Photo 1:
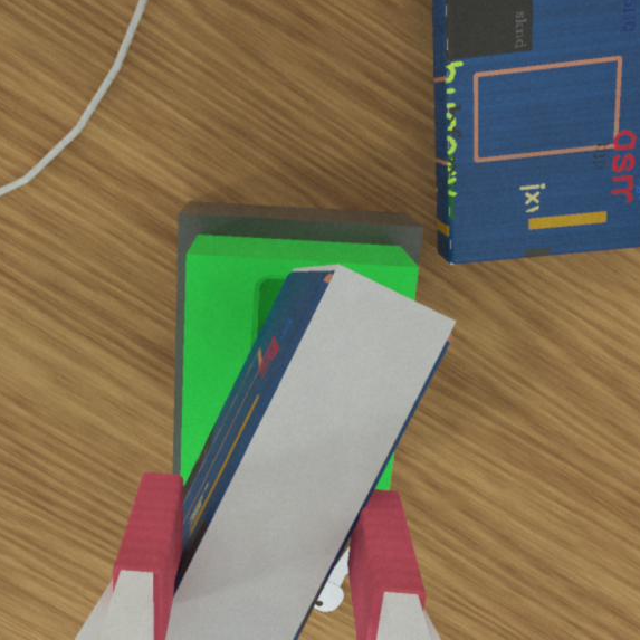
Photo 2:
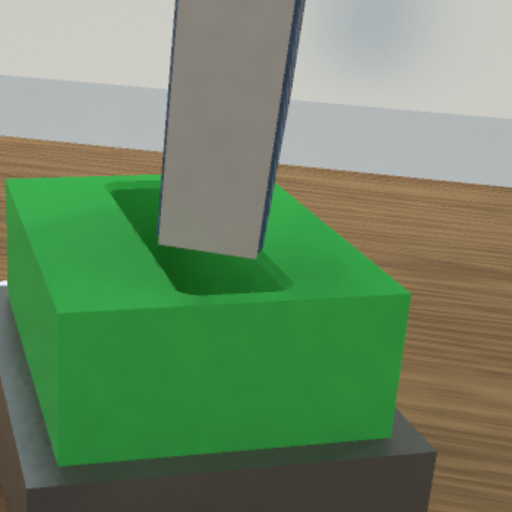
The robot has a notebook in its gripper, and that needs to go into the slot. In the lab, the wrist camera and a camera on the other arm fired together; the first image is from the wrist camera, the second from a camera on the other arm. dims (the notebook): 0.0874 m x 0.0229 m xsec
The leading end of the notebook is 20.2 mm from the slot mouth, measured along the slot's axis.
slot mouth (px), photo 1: (286, 399)
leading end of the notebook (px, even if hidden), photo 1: (263, 401)
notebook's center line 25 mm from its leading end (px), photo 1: (265, 417)
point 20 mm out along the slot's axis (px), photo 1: (287, 424)
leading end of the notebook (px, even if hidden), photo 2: (231, 157)
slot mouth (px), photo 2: (186, 228)
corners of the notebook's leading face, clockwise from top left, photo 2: (212, 80), (288, 90), (256, 257), (158, 242)
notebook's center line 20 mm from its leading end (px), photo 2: (241, 79)
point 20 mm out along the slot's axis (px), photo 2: (190, 151)
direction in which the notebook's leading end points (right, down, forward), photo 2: [-0.06, 0.79, 0.61]
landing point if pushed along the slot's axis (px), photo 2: (226, 236)
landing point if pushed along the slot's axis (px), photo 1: (264, 378)

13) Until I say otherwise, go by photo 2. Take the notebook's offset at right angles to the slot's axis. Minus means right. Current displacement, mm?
-10 mm

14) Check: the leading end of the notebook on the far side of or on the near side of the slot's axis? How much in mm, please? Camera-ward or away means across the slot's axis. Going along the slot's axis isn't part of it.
near side, 5 mm

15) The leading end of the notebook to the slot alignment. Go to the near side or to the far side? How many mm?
far side, 5 mm

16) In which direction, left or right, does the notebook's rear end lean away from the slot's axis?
right

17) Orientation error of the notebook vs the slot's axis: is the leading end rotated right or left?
left

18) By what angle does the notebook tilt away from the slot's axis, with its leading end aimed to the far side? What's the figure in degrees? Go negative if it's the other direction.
13.5

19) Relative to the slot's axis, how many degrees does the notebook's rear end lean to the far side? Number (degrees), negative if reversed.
-13.5

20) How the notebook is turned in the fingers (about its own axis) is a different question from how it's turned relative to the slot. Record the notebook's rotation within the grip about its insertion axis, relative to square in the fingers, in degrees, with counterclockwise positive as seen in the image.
-22.4°

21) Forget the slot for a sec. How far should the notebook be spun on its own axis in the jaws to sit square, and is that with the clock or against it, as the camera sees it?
22.4 degrees against the clock

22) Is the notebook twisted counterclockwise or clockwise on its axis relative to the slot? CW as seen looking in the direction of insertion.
clockwise

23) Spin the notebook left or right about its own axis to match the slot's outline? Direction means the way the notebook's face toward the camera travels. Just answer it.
right

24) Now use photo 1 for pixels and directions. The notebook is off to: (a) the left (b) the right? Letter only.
a

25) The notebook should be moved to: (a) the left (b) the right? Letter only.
b
